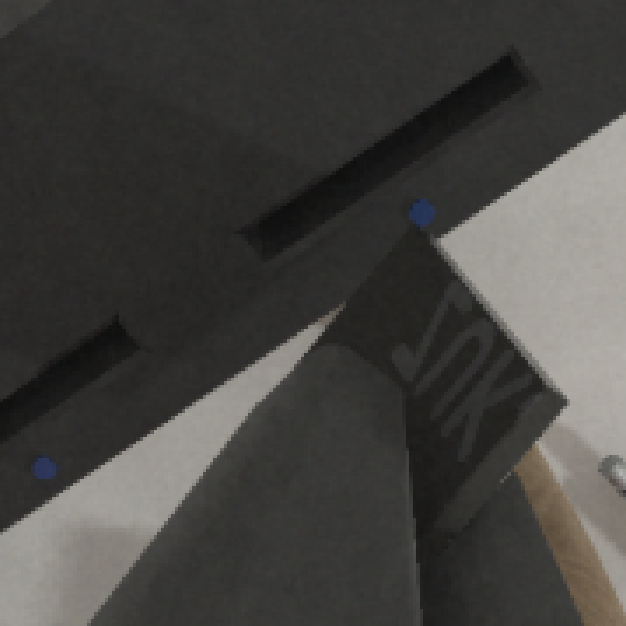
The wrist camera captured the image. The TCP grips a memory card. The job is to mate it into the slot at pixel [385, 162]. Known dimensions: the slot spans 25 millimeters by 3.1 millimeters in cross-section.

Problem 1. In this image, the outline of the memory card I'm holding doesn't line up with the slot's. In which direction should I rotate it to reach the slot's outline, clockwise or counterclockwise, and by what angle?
Clockwise, 15°.

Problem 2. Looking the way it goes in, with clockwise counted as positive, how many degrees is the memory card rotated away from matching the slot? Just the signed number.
-15

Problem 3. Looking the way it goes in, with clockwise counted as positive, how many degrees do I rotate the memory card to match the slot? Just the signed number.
+15

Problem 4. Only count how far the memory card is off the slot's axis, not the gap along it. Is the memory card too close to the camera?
No.

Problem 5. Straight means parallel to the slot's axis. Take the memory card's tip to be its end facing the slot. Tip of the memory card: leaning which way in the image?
Left

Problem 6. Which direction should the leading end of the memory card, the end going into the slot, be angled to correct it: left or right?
right

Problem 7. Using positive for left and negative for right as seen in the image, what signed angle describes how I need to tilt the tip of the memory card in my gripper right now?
-8°

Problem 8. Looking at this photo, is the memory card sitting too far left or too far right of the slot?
It's sitting too far left.
